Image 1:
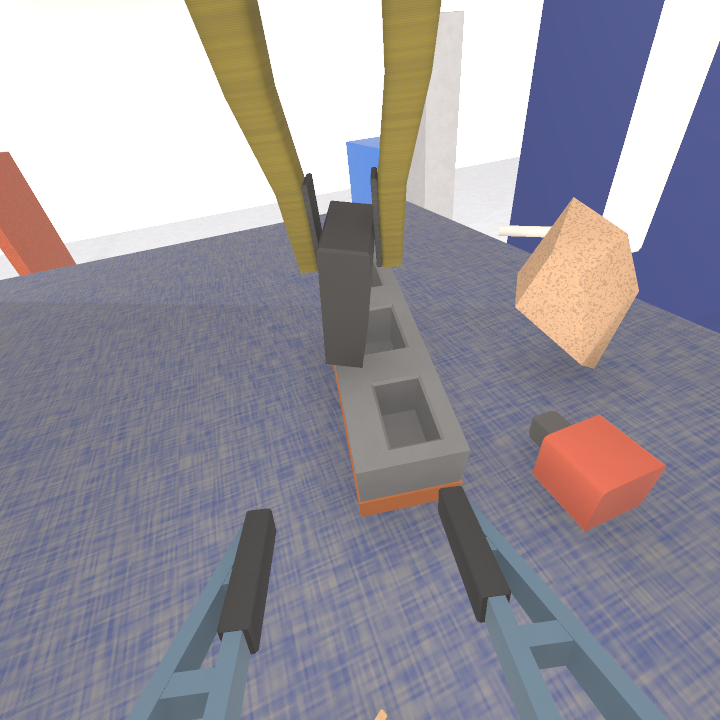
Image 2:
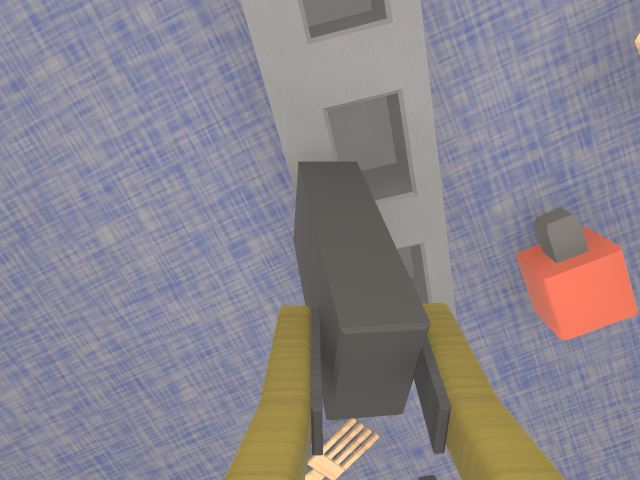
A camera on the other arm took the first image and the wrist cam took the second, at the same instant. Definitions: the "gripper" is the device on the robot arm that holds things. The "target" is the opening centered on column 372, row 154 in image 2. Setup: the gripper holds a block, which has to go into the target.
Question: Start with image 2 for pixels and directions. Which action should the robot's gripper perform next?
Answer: Swing the block's tail end 4° left and 8° towards the camera, pivoting on its leading end. Roll it 17° counterclockwise, as seen from its tail end. Shift the block 19.3 mm right and 9.9 mm towards the camera. Then slide it straight in.
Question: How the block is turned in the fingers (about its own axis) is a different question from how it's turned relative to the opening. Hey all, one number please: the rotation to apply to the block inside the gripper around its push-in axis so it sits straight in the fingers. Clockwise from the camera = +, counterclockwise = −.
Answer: -5°
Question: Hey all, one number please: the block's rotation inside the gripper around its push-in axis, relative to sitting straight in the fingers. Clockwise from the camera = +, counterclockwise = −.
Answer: 5°
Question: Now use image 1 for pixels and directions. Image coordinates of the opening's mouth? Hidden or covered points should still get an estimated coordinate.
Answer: (378, 327)
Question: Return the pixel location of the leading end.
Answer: (348, 343)
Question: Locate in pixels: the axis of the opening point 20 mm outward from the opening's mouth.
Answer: (377, 299)
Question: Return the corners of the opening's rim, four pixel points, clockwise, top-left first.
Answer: (354, 311), (390, 305), (406, 345), (365, 353)
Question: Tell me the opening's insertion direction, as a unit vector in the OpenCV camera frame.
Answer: [0.06, 0.66, 0.75]
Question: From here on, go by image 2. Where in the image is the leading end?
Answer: (323, 201)
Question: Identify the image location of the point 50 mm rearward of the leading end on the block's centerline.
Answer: (355, 308)
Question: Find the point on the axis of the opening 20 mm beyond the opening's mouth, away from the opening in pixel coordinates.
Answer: (382, 178)
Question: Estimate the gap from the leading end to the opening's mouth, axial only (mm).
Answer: 3.2 mm
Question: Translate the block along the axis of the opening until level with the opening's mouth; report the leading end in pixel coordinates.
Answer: (322, 197)
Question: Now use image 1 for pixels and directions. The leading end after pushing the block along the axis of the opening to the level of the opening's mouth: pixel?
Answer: (348, 347)
